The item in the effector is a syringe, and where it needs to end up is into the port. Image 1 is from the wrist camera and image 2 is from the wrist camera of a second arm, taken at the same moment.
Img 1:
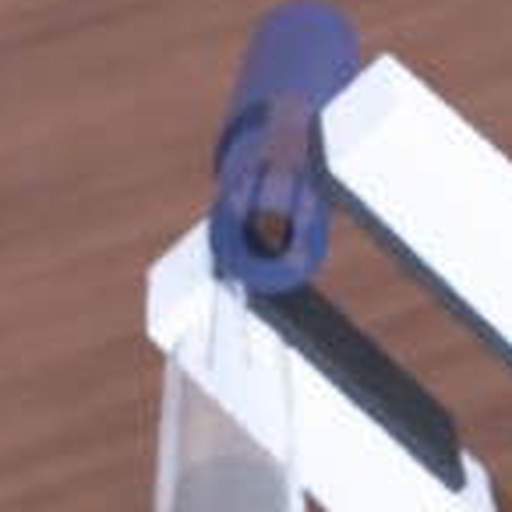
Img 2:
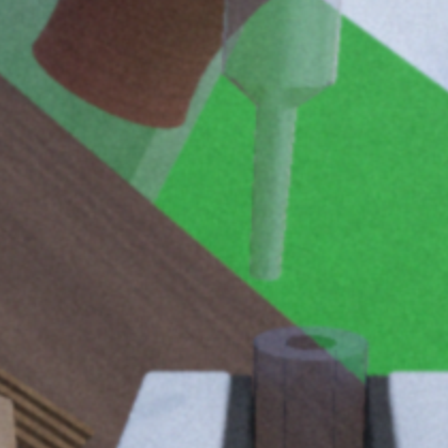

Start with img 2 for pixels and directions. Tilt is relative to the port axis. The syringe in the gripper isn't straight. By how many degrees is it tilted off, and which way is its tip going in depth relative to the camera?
3°, tip away from the camera

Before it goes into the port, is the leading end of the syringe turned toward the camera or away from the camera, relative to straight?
away

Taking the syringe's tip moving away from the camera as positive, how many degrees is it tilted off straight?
3°

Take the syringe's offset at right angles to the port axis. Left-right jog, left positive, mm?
-5.1 mm

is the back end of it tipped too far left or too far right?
right

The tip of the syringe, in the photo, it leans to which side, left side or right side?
left
